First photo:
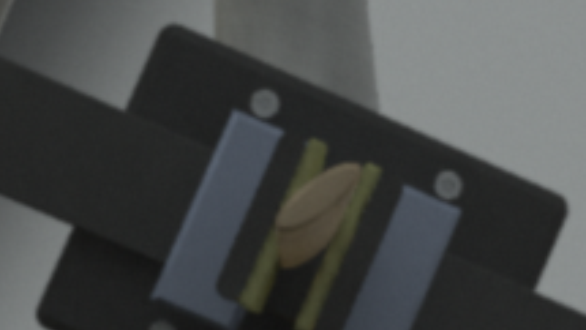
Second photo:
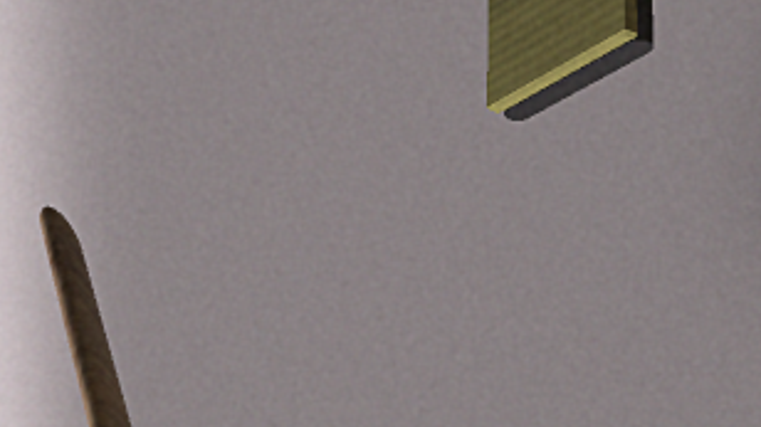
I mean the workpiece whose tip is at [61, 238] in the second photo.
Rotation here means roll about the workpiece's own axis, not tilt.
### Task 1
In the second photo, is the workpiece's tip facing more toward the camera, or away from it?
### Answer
Away
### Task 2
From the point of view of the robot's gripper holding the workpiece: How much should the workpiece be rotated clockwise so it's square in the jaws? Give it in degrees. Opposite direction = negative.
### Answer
29
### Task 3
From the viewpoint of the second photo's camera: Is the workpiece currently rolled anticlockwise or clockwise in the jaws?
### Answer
Anticlockwise
